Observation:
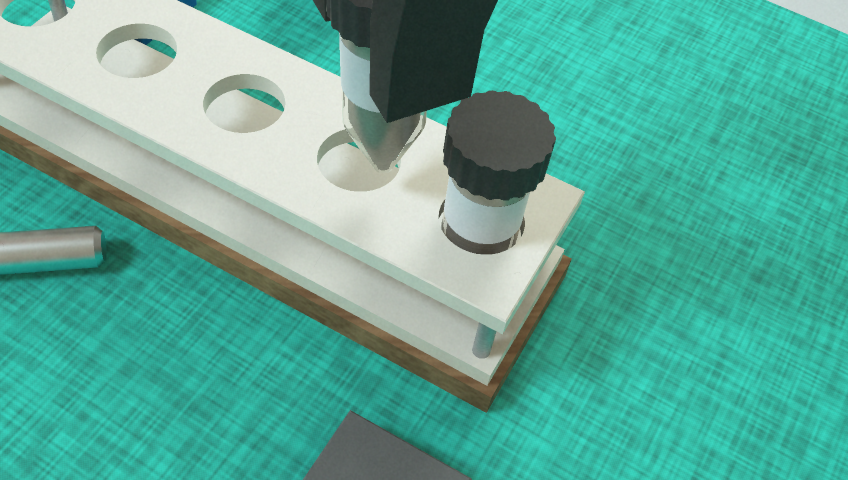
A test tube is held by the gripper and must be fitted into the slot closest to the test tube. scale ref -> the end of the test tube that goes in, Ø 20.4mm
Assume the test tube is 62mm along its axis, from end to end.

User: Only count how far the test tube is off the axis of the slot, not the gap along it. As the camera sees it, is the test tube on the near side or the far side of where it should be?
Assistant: the near side
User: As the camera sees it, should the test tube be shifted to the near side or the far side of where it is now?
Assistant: the far side
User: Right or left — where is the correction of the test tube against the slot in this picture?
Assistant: Left
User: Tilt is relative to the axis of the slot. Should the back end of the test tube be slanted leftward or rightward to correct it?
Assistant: It should be slanted rightward.
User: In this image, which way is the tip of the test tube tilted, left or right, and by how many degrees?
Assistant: Right, 2 degrees
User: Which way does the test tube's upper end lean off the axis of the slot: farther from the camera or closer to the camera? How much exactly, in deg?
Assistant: 0°
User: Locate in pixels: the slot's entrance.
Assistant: [359, 158]
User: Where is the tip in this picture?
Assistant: [383, 165]
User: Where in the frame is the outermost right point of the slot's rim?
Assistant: [400, 161]
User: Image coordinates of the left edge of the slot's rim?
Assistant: [317, 156]
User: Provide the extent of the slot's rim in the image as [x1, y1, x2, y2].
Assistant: [317, 127, 400, 191]
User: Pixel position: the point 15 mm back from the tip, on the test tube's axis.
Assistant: [384, 126]
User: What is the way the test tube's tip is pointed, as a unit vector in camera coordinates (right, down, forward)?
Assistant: [-0.04, 0.60, 0.80]
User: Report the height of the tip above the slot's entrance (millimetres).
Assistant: 9.6 mm
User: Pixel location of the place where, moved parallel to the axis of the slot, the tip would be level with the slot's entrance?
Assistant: [381, 189]
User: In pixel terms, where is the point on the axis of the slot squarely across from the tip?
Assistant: [360, 134]
